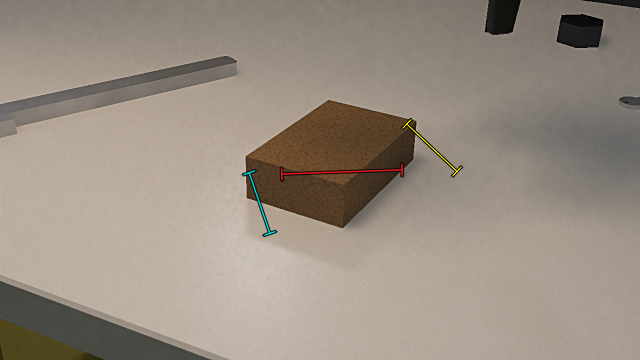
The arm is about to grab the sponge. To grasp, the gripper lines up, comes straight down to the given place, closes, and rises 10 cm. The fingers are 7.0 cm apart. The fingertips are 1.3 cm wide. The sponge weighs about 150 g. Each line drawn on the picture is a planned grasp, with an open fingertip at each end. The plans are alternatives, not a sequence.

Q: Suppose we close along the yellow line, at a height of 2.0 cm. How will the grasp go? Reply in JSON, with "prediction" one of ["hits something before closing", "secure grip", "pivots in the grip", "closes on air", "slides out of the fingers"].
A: {"prediction": "slides out of the fingers"}

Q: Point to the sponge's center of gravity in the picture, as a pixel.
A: (334, 158)

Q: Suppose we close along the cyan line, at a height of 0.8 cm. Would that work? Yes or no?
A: No
